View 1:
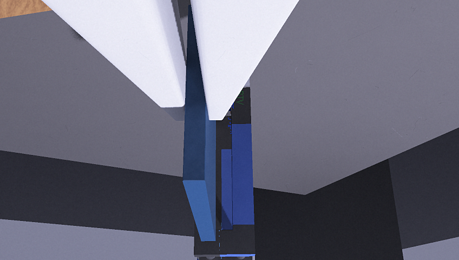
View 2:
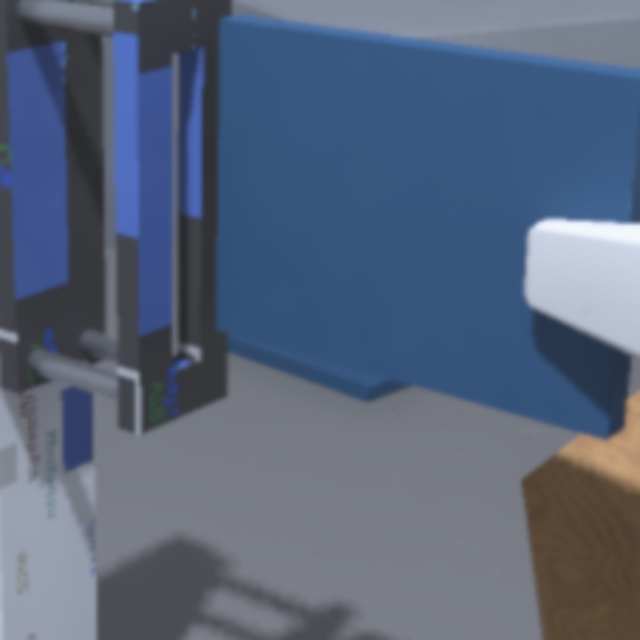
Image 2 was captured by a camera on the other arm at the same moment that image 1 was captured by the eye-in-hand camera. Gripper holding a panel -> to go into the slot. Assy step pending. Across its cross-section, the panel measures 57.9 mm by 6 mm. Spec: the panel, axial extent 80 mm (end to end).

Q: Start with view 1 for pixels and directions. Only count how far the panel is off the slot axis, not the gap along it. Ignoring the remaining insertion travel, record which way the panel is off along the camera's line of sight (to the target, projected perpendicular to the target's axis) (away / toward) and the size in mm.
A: Toward, 6.0 mm

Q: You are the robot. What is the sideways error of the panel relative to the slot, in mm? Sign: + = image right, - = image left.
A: -6.8 mm
